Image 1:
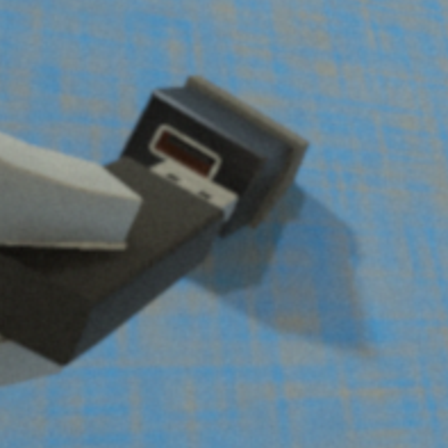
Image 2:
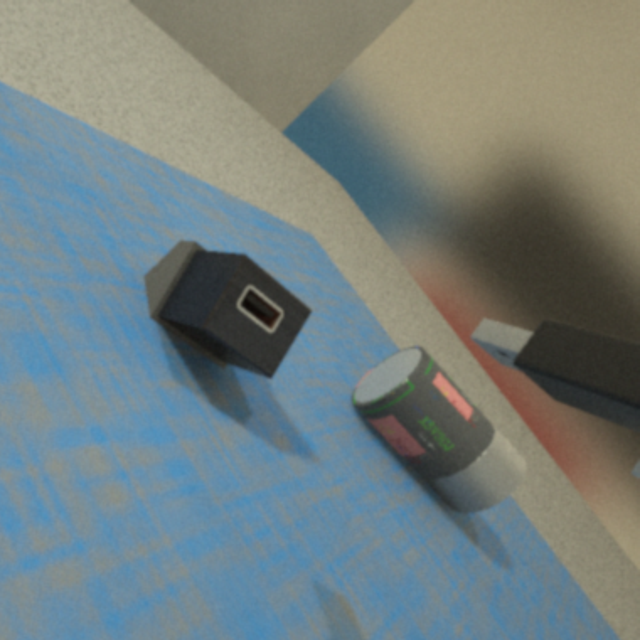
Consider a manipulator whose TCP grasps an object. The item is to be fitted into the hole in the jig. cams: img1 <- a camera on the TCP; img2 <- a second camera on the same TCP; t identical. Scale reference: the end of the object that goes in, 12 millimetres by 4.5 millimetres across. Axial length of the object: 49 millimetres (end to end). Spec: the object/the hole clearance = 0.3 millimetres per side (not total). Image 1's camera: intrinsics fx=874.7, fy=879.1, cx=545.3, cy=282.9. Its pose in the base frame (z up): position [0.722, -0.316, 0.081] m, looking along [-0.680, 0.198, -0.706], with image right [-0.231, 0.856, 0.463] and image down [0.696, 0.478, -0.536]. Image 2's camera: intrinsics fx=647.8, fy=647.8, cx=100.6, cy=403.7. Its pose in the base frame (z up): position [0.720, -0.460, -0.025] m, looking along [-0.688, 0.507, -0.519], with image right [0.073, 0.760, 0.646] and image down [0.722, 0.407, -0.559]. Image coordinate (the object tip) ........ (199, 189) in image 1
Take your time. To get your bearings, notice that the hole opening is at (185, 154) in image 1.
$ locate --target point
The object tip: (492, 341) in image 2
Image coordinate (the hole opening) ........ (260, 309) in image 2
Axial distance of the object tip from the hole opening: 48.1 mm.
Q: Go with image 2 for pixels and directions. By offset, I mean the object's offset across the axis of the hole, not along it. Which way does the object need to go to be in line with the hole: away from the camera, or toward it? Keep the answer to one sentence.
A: It needs to go toward the camera.
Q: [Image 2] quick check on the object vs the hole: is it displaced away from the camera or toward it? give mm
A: away from the camera, 19 mm
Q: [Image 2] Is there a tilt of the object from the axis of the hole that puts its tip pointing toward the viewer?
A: No
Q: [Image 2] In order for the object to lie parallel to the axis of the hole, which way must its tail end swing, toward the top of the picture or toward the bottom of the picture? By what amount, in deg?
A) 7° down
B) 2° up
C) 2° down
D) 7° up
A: D
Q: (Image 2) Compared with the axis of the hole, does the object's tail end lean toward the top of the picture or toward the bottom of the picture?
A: Down
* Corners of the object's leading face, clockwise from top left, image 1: (169, 158), (239, 196), (228, 219), (159, 182)
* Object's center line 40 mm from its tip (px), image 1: (56, 273)
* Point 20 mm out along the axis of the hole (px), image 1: (147, 165)
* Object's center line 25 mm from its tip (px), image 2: (623, 384)
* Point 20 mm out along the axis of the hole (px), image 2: (316, 320)
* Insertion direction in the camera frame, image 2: [-0.40, -0.26, 0.88]
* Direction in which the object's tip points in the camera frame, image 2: [-0.31, -0.36, 0.88]
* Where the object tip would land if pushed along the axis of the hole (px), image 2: (320, 309)
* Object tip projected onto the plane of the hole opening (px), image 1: (277, 157)
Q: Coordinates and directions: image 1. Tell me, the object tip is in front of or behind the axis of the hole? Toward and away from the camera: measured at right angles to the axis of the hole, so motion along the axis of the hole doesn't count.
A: In front
